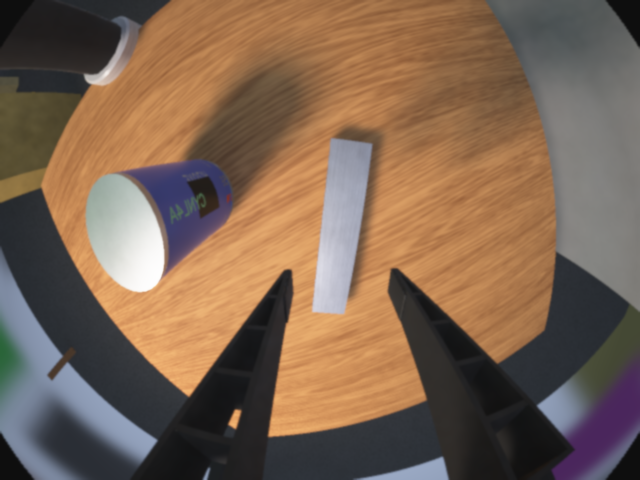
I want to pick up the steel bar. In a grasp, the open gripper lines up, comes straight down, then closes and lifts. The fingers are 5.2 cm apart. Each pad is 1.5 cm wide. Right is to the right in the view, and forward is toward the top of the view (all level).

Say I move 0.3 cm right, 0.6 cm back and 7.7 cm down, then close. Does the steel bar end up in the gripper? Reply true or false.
false

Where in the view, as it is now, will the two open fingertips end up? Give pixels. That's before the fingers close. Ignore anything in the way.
[307, 239] and [368, 239]
